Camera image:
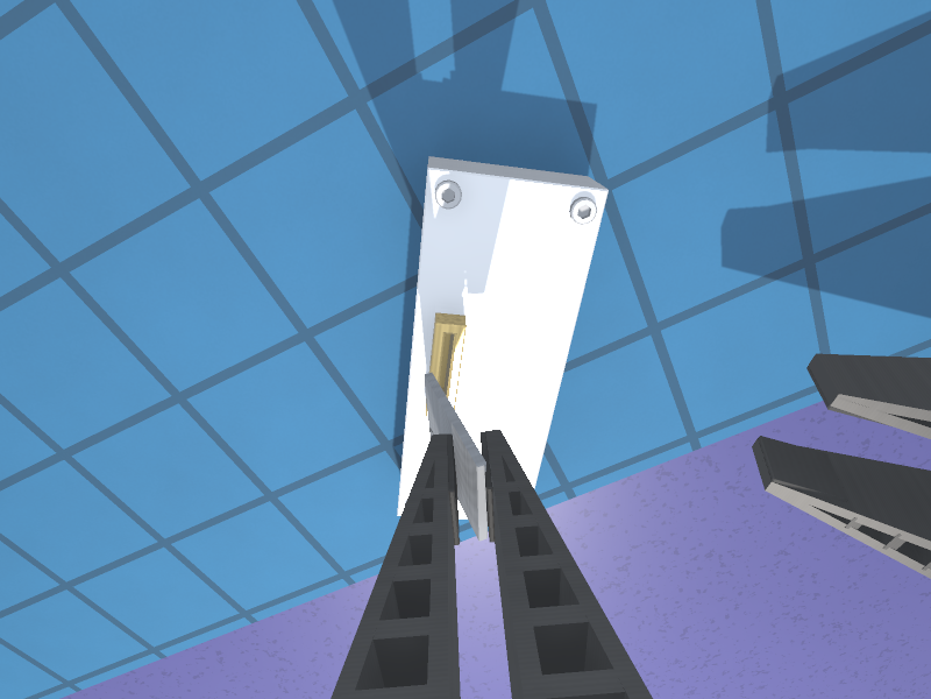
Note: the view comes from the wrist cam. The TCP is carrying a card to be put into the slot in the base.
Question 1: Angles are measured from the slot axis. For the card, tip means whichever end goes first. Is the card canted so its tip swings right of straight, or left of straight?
Left
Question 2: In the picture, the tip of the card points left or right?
left
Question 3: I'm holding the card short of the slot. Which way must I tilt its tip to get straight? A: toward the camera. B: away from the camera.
B
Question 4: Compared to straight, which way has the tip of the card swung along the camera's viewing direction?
Toward the camera
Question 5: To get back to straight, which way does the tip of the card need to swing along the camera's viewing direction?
Away from the camera
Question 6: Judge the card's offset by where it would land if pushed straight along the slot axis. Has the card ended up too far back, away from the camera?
Yes
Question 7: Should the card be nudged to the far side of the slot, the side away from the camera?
No
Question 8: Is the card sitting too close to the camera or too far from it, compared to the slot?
Too far
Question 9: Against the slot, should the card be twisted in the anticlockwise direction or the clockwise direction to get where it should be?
clockwise
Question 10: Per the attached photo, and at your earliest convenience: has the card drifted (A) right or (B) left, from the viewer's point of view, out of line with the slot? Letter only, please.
B
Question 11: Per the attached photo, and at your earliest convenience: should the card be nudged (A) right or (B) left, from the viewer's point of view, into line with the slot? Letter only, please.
A
